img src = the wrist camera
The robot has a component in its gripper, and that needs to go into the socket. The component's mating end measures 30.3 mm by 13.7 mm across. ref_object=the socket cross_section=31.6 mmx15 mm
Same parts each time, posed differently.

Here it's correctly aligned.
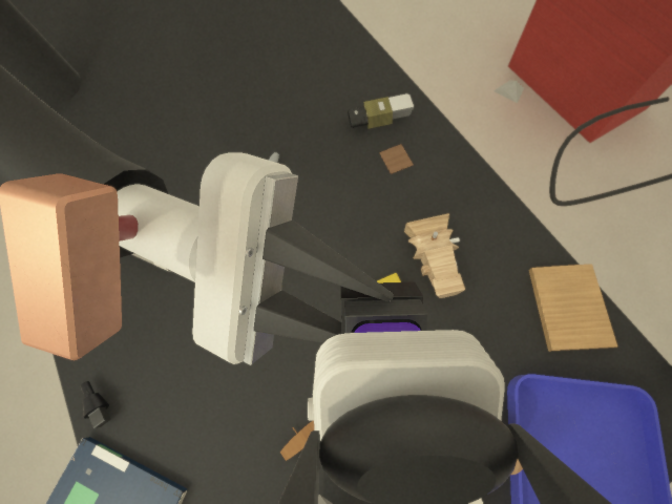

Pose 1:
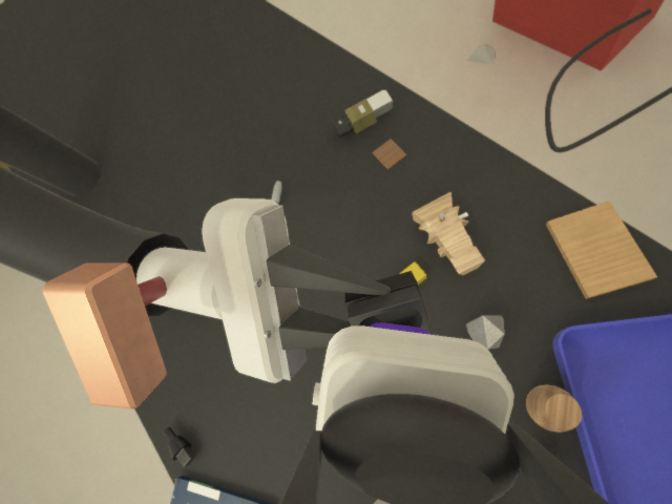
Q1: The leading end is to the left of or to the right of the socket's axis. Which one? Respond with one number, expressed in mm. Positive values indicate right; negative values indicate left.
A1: 2
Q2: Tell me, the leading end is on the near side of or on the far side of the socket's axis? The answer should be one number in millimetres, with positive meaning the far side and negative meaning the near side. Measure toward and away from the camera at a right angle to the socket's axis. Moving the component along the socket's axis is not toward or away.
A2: -2
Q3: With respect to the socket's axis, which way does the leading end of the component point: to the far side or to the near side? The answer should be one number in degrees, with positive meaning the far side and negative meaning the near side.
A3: 1.0
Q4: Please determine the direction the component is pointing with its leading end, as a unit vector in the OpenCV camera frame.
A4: [0.06, -0.25, 0.97]
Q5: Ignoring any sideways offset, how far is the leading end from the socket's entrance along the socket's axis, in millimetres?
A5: 16 mm

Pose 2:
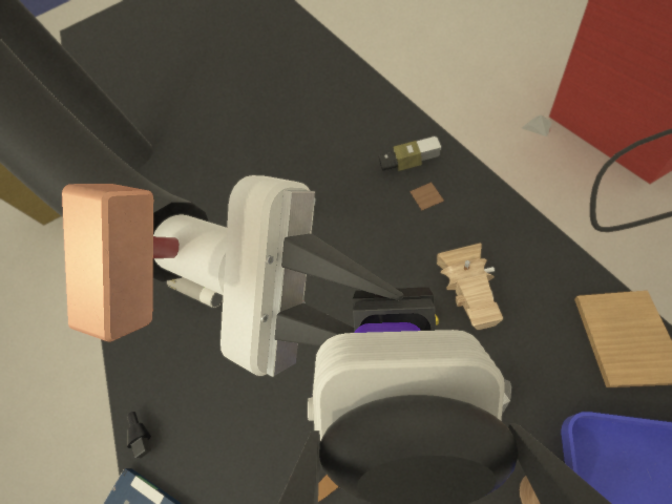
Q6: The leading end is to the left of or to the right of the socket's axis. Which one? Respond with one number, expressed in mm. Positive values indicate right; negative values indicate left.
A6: -4
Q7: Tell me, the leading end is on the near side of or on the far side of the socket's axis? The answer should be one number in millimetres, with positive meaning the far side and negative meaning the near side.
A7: 2
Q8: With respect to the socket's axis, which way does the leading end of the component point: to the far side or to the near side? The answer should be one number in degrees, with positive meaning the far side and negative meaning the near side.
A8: -9.9
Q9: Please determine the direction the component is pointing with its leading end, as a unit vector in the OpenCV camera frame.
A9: [-0.02, -0.27, 0.96]
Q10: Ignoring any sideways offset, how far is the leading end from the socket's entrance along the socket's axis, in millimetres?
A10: 3 mm

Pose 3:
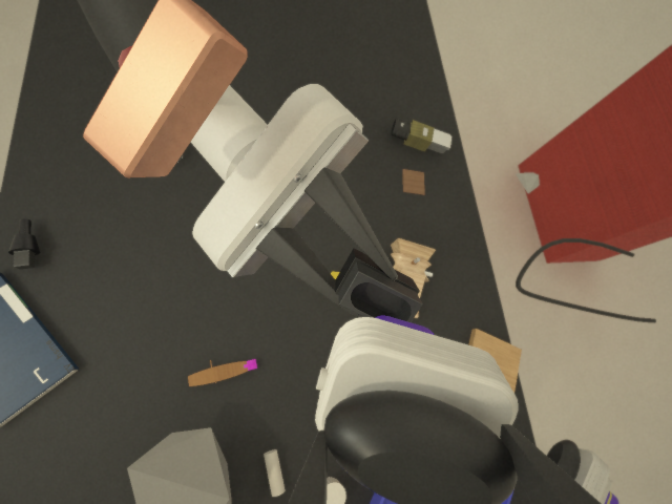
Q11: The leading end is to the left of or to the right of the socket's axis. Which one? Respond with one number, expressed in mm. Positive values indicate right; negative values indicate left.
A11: 4
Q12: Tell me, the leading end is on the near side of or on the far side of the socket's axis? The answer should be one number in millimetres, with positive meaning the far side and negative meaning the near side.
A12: 7
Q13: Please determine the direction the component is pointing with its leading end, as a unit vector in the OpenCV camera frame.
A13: [0.07, -0.29, 0.95]
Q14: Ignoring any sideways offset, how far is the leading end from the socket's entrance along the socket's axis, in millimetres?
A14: 20 mm

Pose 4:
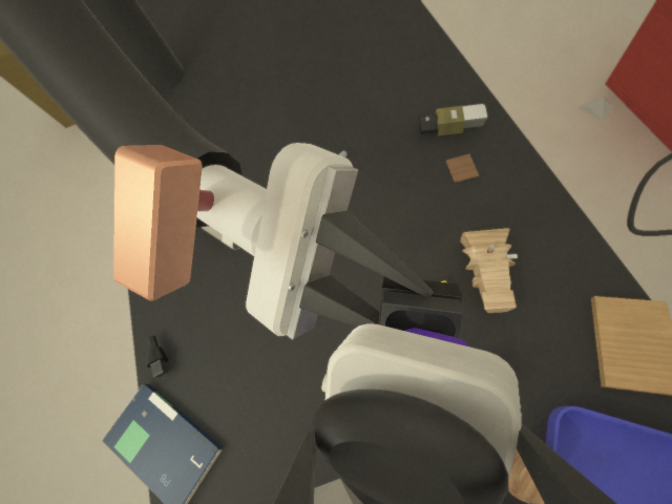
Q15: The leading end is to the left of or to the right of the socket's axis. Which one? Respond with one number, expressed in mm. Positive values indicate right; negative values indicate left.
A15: 6
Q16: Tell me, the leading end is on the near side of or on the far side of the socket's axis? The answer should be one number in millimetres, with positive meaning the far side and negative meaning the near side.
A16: 4
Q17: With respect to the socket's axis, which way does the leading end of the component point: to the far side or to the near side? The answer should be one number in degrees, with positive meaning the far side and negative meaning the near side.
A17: 3.3
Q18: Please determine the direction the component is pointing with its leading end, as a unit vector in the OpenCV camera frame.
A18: [0.38, -0.21, 0.90]
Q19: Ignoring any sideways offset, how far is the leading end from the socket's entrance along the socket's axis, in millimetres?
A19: 12 mm
